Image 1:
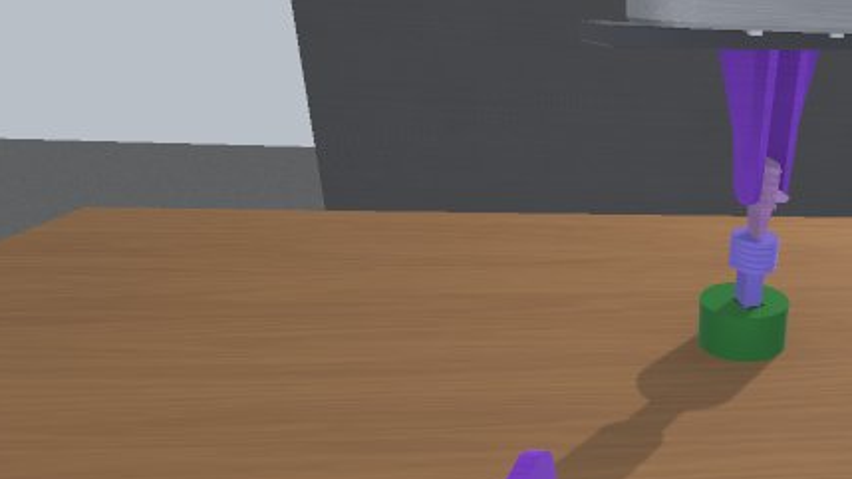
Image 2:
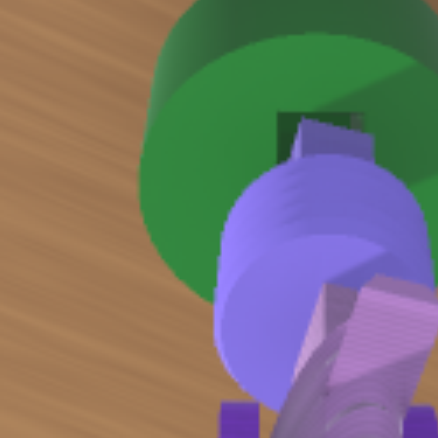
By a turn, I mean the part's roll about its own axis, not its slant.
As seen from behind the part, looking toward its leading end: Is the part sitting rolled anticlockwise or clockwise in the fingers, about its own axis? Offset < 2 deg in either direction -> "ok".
clockwise

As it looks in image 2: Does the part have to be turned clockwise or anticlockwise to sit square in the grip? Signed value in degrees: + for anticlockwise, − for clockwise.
+14

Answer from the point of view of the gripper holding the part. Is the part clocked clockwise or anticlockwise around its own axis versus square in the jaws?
clockwise
